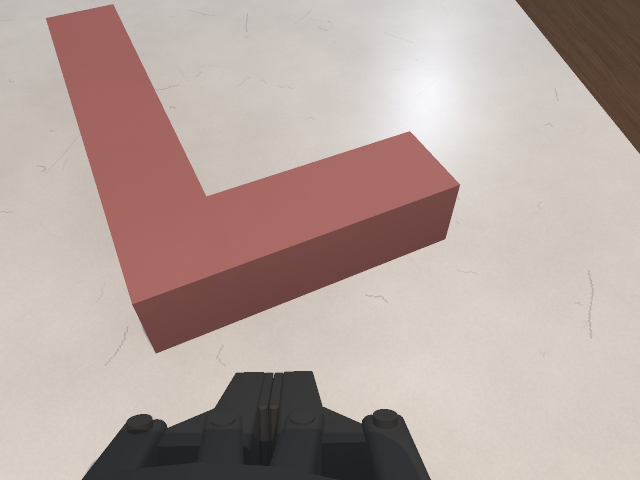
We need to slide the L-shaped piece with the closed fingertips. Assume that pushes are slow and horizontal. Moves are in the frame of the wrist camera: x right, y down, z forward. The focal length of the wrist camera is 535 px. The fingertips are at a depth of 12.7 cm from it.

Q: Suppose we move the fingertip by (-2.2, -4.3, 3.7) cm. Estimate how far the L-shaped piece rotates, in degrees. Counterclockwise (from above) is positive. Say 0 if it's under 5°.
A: 0
